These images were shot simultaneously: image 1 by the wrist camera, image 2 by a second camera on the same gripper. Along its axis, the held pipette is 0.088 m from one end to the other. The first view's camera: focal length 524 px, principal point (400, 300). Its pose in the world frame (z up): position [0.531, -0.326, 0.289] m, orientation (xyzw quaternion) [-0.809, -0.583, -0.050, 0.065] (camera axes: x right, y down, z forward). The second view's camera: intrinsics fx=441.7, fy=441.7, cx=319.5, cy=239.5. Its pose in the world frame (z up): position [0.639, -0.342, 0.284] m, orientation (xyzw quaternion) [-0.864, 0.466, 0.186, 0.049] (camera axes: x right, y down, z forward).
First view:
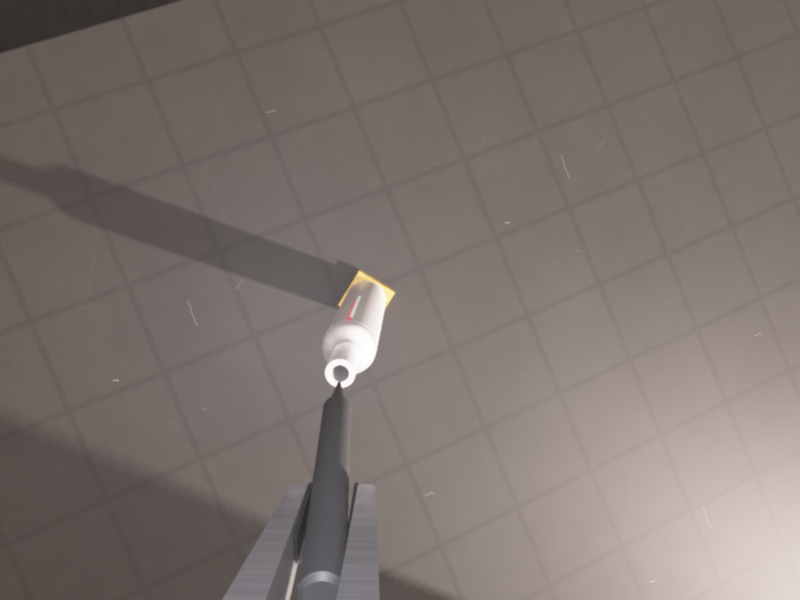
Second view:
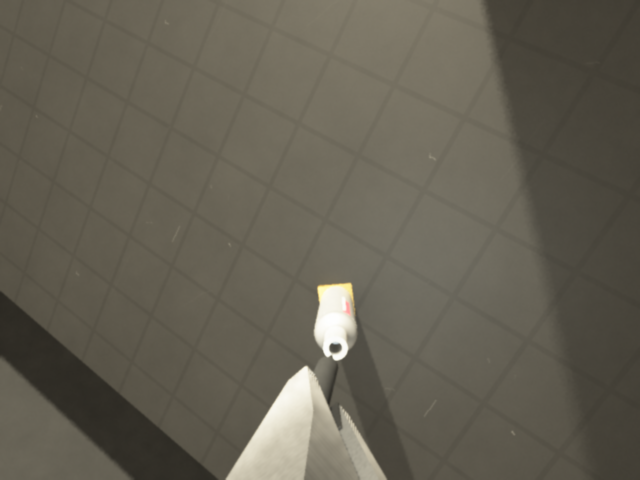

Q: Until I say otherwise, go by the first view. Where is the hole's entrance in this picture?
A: (340, 373)
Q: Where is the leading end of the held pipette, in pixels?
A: (339, 383)
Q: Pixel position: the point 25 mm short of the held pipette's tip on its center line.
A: (336, 418)
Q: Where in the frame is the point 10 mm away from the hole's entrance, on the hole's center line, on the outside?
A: (336, 384)
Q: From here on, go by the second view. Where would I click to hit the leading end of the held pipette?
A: (331, 355)
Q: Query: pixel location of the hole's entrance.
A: (335, 348)
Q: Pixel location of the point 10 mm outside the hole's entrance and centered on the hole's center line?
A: (335, 355)
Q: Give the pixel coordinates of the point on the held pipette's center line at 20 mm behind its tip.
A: (327, 368)
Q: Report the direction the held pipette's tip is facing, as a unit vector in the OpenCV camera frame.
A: [0.10, 0.03, 0.99]
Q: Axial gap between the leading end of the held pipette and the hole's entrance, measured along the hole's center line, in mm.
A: 11.2 mm
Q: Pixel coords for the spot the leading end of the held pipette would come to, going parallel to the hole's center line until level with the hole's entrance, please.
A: (331, 347)
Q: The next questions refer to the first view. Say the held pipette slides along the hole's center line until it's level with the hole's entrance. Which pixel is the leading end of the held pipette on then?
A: (343, 370)
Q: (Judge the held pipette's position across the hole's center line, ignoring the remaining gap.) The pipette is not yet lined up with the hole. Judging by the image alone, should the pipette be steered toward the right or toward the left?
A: Toward the left
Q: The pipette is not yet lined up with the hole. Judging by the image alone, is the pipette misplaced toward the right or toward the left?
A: Toward the right
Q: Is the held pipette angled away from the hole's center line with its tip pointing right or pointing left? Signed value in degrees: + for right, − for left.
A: -5
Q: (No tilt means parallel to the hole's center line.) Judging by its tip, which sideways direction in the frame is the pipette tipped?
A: Left
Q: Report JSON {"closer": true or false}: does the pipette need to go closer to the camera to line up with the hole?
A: {"closer": false}
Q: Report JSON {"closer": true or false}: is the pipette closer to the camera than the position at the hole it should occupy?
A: {"closer": true}
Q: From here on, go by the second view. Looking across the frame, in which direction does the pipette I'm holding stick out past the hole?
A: To the left.
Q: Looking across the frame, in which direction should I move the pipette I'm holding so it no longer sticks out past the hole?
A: To the right.
